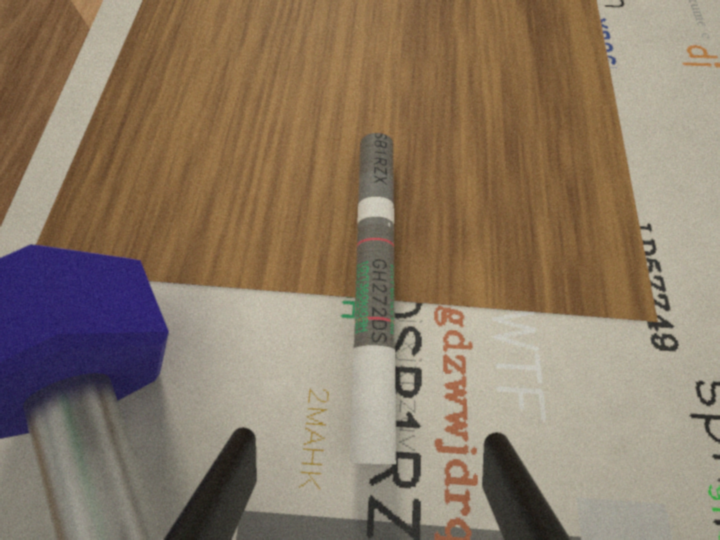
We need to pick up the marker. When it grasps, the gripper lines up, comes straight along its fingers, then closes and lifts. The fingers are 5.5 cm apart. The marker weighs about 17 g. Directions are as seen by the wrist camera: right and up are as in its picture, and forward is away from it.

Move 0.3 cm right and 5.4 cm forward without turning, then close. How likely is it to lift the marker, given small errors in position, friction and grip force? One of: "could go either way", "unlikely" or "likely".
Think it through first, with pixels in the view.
Open fingertips: (299, 392) and (447, 395)
Their height above the table: 0.9 cm
Way in: clear.
The fingers overlap it by 1.3 cm from their tips.
Width at the pads: 1.5 cm
Once gripped, the pads press on it head-on.
Weight: about 17 g
Center of mass: (374, 279)
The pads can hold that.
Answer: likely
